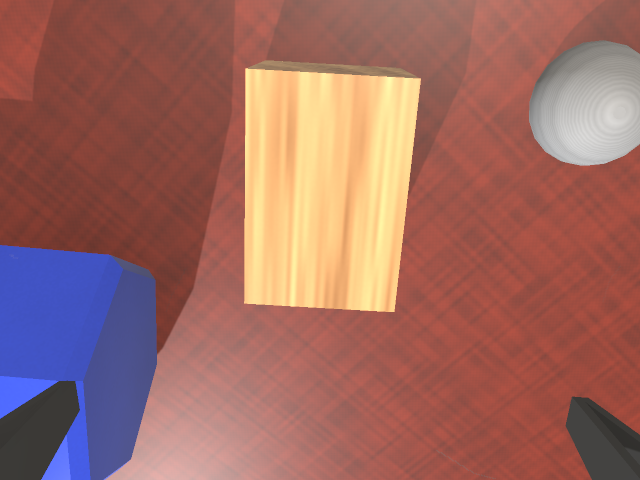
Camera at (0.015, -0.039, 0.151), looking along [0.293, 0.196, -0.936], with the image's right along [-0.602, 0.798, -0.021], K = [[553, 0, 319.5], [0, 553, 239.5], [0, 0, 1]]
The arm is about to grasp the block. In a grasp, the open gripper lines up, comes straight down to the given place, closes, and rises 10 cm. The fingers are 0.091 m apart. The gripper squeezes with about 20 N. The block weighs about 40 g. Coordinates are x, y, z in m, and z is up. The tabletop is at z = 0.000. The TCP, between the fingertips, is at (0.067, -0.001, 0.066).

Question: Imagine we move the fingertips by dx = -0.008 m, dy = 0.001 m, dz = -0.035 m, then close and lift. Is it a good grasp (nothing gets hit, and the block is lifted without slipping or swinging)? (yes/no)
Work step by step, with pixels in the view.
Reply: Open fingertips: (160, 289) and (537, 300)
Their height above the table: 0.031 m
Way in: clear.
The fingers overlap it by 0.004 m from their tips.
Width at the pads: 0.035 m
Once gripped, the pads press on it head-on.
Weight: about 40 g
Center of mass: (326, 179), 0.025 m horizontally from the middle of where it's gripped
The pads can hold that.
Answer: yes
